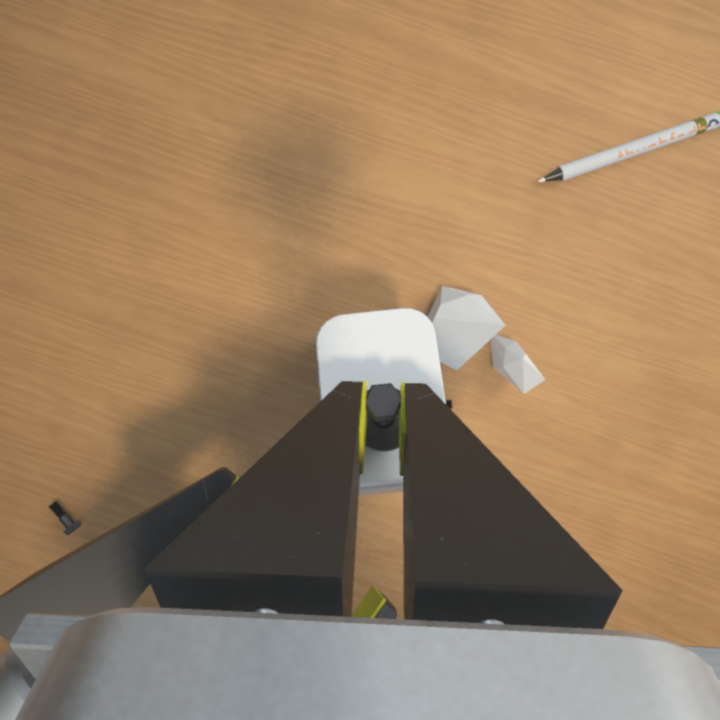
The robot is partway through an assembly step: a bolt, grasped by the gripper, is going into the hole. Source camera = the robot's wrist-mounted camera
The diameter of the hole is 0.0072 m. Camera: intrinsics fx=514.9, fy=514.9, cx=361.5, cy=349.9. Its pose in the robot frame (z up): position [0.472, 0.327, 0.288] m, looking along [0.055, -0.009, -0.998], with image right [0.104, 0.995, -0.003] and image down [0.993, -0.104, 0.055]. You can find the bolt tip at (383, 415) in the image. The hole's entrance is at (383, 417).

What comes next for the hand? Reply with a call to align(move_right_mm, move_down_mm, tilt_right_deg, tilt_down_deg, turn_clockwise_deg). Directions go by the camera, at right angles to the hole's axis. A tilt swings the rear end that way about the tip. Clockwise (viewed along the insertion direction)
align(0.1, 0.2, 0, 0, 0)

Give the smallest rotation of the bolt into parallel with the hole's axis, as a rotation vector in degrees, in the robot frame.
[0, 0, 0]

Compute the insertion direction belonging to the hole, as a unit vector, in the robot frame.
[0.36, 0.00, -0.93]

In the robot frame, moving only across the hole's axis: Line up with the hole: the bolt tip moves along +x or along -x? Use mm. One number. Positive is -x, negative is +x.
0

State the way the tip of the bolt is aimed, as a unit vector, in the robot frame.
[0.36, 0.00, -0.93]

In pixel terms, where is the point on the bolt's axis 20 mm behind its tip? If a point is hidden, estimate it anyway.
(383, 401)

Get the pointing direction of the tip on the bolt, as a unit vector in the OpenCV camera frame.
[0.04, 0.31, 0.95]

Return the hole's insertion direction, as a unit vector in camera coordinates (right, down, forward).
[0.04, 0.31, 0.95]

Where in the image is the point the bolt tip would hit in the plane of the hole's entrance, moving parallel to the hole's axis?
(383, 416)
